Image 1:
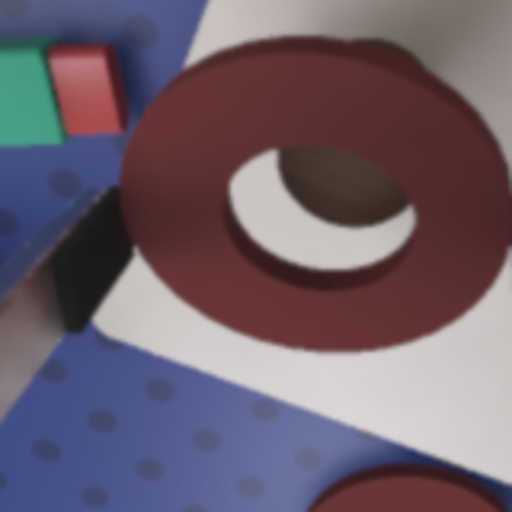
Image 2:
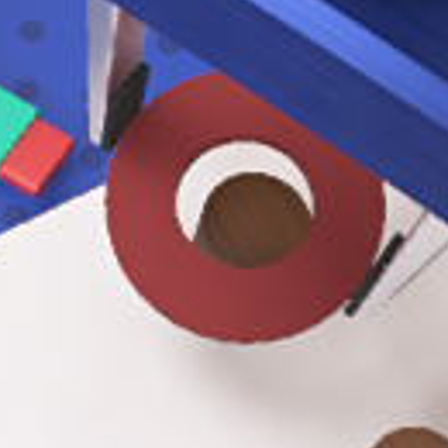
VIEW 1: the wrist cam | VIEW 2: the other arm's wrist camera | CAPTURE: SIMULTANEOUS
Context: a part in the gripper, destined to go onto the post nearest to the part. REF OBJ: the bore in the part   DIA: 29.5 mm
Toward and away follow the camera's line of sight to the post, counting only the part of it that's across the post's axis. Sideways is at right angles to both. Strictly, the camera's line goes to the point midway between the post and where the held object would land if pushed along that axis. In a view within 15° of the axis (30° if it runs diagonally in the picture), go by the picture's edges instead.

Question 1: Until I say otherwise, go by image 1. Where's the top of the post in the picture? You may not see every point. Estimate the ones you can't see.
[351, 162]
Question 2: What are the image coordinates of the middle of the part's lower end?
[324, 201]
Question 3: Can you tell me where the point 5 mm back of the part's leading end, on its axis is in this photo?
[320, 222]
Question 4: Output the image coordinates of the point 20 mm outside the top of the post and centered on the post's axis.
[333, 219]
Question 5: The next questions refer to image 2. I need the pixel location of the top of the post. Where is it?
[257, 222]
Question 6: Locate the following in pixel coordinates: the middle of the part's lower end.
[244, 207]
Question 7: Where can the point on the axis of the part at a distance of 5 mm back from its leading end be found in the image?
[245, 201]
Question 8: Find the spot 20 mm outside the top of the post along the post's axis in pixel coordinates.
[274, 183]
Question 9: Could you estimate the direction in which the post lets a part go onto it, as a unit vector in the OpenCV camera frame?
[-0.03, 0.21, 0.98]
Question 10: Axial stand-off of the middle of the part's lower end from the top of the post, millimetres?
8.6 mm
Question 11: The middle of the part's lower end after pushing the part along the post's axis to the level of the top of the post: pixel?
[238, 223]
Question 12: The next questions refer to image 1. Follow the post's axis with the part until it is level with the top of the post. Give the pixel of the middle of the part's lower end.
[333, 178]
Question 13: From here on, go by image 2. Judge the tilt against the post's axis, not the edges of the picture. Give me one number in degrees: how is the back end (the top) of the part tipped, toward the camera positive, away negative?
+12°
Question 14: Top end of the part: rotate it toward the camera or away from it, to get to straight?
Away
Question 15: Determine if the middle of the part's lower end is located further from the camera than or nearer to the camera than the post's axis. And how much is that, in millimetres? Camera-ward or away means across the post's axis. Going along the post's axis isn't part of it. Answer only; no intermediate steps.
nearer, 2.1 mm
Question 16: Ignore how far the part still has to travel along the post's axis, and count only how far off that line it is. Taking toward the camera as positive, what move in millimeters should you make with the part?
-2.1 mm
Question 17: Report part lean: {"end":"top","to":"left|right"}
{"end":"top","to":"left"}
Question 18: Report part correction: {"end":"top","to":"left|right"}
{"end":"top","to":"right"}
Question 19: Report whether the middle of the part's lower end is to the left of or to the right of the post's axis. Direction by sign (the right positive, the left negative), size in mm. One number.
-3.8
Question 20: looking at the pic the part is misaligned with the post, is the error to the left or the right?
to the left
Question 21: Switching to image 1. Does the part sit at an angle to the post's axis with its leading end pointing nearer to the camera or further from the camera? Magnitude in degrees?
nearer, 12°
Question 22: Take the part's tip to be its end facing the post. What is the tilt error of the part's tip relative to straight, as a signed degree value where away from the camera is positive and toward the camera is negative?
-12°
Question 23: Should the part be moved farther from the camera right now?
No
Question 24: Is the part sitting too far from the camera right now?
Yes
